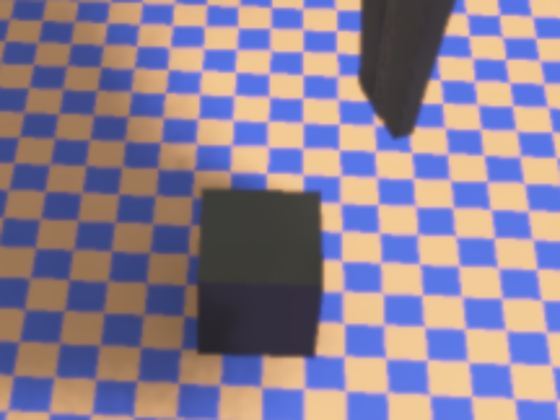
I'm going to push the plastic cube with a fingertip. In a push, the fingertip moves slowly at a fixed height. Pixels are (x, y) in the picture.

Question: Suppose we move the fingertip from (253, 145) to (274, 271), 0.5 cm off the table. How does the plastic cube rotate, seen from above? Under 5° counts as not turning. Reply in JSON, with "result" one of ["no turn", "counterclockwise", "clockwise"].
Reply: {"result": "clockwise"}
